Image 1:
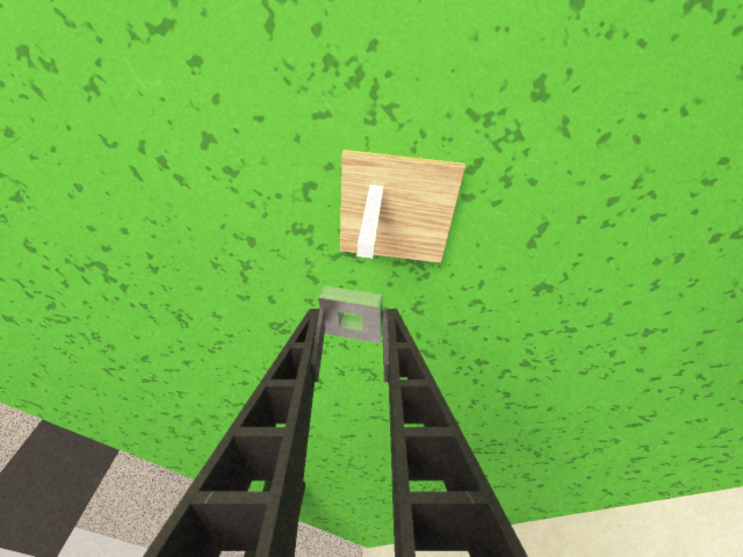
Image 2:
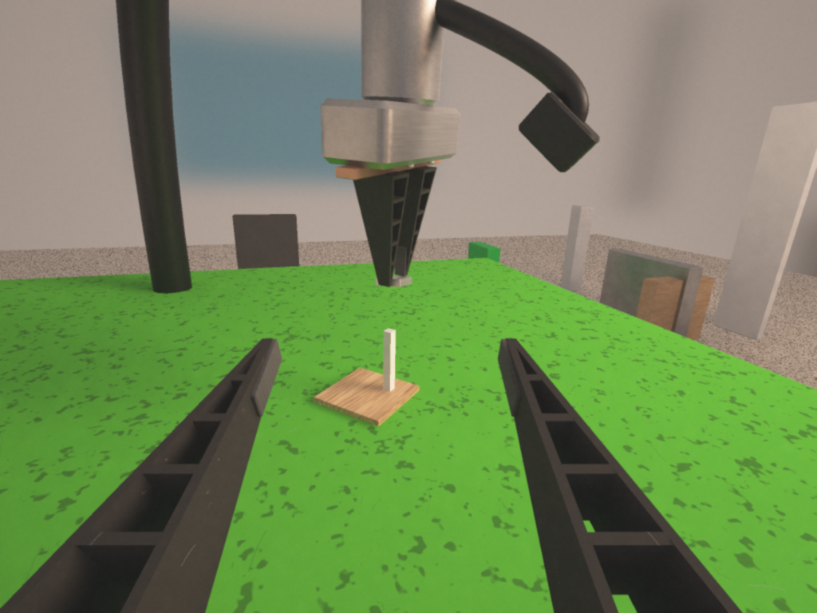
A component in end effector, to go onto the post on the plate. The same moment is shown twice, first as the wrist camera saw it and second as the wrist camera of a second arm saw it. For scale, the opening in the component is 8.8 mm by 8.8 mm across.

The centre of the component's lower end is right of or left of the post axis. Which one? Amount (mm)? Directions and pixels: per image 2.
right, 3.2 mm

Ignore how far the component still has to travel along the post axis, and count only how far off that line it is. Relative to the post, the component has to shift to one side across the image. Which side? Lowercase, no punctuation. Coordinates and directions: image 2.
left

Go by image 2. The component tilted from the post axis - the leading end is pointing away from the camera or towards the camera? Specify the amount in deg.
towards, 8.7 deg

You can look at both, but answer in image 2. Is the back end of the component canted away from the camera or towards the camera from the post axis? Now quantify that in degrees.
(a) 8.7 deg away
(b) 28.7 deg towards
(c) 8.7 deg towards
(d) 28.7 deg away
a

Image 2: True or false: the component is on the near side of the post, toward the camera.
True

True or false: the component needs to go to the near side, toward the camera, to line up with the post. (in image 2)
False

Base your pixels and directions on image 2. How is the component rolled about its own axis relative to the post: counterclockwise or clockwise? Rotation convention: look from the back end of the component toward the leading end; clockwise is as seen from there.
counterclockwise

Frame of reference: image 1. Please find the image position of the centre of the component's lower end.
[354, 308]

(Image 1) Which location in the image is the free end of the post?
[365, 250]

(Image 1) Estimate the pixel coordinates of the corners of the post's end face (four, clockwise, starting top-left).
[357, 243], [373, 245], [372, 258], [357, 256]

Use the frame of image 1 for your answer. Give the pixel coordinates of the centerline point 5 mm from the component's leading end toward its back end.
[350, 319]

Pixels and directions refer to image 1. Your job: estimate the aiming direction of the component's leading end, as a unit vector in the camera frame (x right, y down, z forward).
[0.22, -0.72, 0.66]

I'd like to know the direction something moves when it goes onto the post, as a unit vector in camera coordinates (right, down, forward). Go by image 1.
[0.10, -0.66, 0.74]

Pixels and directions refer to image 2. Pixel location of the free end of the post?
[389, 330]

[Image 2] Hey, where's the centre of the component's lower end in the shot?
[394, 284]

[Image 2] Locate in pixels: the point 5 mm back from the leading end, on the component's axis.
[394, 278]

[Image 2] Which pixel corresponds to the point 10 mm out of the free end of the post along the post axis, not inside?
[389, 319]

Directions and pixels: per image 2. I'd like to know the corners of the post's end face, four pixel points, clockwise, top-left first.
[383, 331], [388, 328], [395, 330], [390, 332]

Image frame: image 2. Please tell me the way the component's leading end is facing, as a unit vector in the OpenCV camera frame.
[0.01, 0.99, 0.17]

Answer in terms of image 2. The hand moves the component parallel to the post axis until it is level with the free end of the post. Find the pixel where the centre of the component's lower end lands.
[393, 331]

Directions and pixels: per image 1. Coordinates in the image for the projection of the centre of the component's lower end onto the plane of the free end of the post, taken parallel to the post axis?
[366, 244]
